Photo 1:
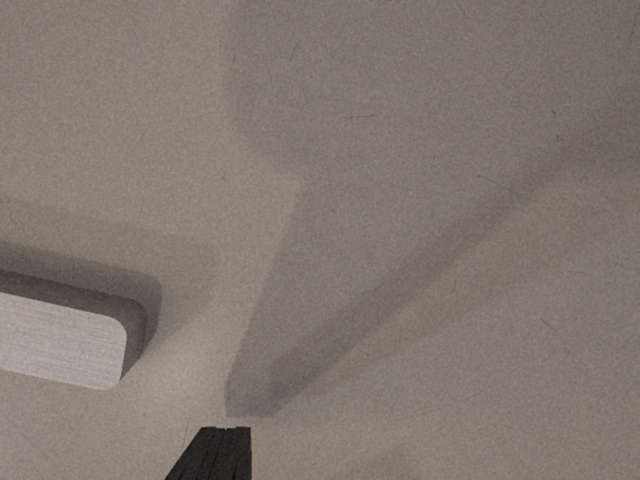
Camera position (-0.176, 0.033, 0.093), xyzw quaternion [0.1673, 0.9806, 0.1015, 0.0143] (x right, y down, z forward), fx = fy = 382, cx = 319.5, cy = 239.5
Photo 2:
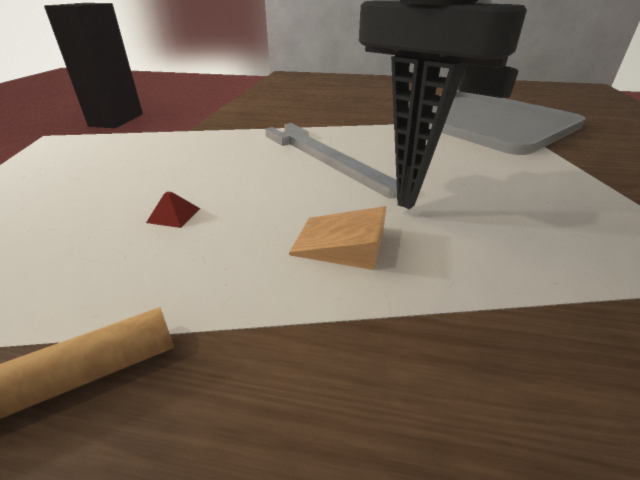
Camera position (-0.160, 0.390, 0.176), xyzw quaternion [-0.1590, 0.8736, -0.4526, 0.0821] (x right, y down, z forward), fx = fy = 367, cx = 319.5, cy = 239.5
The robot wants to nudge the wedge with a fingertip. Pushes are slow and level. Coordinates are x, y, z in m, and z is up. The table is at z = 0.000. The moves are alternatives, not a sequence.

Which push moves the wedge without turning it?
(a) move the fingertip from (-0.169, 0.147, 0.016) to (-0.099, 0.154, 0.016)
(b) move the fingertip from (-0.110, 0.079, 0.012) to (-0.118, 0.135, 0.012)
(a)

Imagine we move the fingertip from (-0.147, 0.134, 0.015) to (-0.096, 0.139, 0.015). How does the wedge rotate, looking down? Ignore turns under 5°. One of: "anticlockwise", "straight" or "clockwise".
anticlockwise

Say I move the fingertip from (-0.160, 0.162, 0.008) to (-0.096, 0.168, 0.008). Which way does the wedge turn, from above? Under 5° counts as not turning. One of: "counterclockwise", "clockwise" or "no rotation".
clockwise

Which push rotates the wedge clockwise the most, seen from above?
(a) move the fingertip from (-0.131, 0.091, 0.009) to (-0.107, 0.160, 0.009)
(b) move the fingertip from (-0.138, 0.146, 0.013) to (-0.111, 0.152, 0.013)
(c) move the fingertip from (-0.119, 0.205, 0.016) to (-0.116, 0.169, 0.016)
(a)

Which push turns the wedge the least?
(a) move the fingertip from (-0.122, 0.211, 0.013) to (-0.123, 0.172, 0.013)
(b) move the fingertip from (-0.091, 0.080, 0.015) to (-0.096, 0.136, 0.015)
(b)

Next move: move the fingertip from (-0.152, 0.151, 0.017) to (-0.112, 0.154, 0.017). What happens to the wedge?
It slides along with almost no turn.

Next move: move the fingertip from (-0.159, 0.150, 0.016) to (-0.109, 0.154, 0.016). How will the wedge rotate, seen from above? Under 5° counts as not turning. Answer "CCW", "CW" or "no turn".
no turn
